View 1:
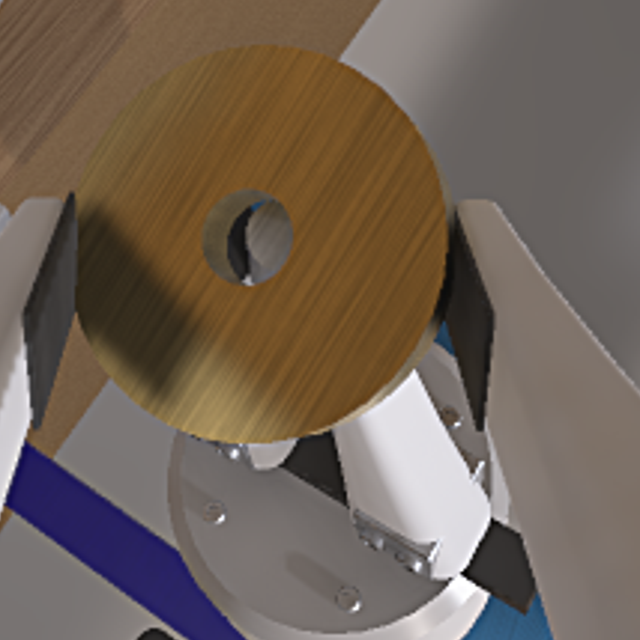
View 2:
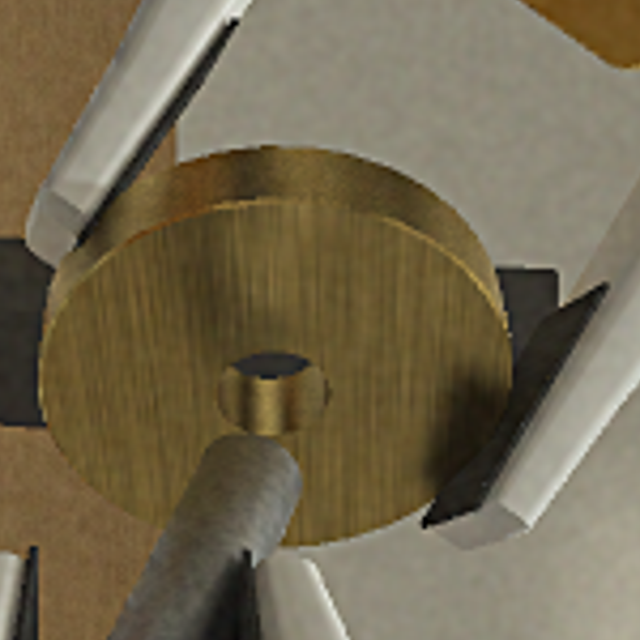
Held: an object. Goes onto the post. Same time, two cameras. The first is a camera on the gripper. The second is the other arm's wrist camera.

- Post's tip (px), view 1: (284, 234)
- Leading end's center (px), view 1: (269, 244)
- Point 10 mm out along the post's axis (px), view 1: (286, 223)
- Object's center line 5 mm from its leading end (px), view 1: (254, 239)
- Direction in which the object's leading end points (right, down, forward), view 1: [0.31, 0.20, 0.93]
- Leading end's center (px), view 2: (272, 394)
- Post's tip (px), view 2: (250, 476)
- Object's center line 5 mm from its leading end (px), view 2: (271, 357)
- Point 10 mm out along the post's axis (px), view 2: (280, 413)
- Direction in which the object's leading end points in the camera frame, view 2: [-0.04, 0.71, -0.70]
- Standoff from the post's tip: 8.6 mm
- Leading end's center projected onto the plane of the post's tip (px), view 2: (246, 448)
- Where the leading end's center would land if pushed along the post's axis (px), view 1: (268, 253)

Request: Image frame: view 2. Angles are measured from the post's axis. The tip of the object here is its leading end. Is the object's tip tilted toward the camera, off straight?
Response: No.

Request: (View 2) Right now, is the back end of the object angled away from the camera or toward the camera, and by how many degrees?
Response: Toward the camera, 4 degrees

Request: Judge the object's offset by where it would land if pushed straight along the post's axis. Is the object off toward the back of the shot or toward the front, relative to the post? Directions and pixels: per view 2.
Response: Toward the front

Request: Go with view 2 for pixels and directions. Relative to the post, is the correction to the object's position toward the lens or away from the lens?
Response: Away from the lens

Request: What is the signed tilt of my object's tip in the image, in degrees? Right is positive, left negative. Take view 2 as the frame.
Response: 18°

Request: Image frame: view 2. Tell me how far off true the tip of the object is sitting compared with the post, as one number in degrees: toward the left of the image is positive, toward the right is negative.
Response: -18°

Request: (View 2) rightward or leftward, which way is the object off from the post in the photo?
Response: leftward

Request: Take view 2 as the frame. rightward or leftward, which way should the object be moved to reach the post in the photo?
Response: rightward
